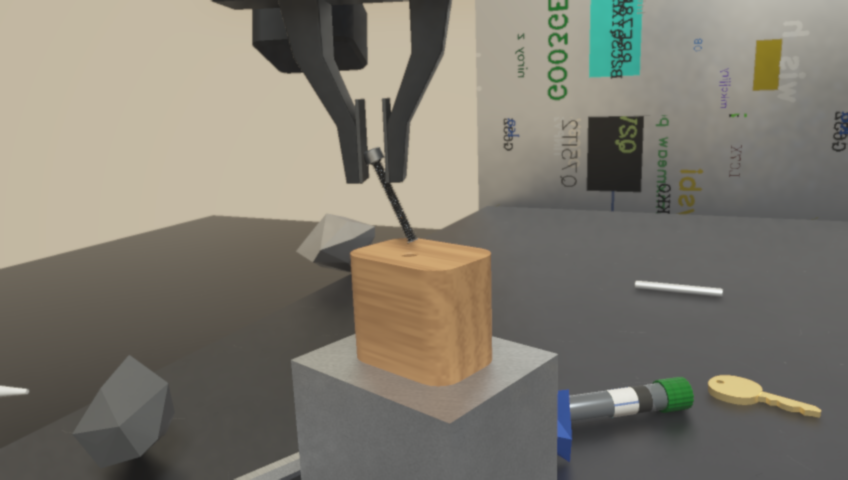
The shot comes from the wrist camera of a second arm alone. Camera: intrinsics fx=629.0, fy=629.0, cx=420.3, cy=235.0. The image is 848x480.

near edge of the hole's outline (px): [409, 256]
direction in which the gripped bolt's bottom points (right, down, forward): [0.42, 0.91, 0.07]
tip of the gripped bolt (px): [413, 241]
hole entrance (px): [409, 254]
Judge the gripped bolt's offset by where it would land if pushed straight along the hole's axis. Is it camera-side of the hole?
No.
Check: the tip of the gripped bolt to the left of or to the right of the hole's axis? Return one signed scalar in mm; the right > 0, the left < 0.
+1.4
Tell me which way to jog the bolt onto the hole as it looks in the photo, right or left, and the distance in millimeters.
Left, 1.4 millimeters
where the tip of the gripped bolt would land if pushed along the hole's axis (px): [413, 246]
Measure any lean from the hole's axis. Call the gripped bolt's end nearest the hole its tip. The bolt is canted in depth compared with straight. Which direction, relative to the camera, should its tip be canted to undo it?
Away from the camera
